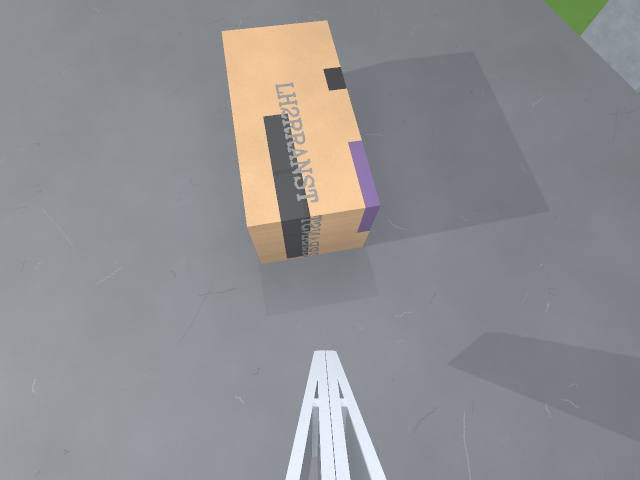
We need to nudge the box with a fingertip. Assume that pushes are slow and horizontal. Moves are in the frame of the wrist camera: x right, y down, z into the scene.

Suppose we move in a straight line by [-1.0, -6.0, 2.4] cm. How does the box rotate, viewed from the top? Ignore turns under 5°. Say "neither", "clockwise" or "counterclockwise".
neither

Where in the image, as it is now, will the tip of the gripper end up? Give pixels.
[301, 210]

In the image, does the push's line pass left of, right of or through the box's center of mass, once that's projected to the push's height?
Through it
